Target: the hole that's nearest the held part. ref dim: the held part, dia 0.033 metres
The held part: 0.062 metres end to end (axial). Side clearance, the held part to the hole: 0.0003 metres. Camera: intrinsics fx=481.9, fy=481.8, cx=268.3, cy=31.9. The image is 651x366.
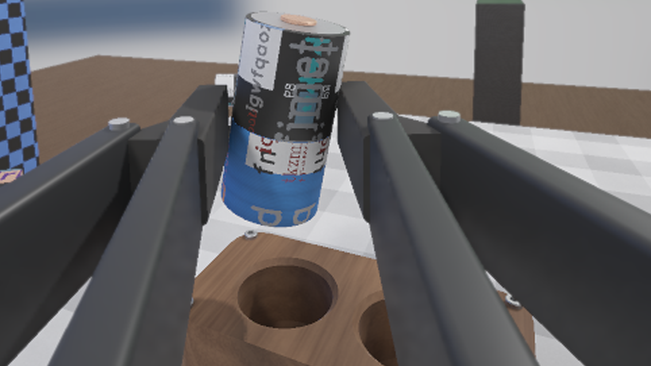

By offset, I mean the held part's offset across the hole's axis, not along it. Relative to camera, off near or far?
Near
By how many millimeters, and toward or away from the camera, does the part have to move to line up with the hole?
3 mm away from the camera.
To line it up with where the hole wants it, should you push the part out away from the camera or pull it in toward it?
Push out
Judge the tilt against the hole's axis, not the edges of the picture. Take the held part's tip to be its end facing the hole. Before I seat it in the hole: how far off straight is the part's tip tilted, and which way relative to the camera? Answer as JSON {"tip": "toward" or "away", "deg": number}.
{"tip": "away", "deg": 3.6}
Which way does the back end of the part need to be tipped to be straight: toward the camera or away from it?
The back end needs to be tipped away from the camera.
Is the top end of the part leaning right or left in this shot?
Right.
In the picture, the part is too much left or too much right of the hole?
Too much left
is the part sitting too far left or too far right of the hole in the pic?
too far left
